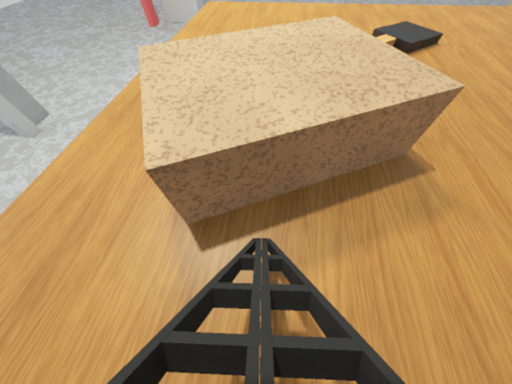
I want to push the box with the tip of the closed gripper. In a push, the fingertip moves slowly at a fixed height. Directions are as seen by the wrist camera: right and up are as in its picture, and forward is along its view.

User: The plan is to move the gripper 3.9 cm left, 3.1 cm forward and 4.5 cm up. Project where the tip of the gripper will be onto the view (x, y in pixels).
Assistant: [205, 167]

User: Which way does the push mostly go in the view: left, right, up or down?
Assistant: up

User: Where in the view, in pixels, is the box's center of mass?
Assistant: [274, 101]

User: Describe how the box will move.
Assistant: It slides, and turns clockwise by about 15° (seen from above).
